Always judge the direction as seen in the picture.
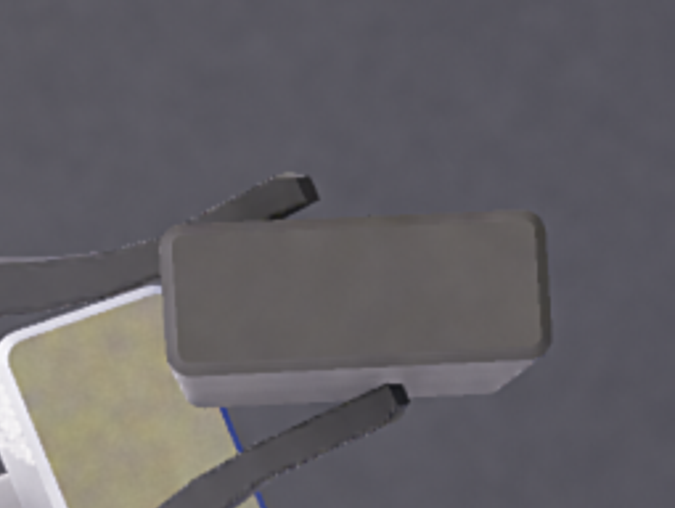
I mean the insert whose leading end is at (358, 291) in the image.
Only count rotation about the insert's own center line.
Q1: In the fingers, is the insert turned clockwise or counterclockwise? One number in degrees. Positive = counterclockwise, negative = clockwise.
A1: -21
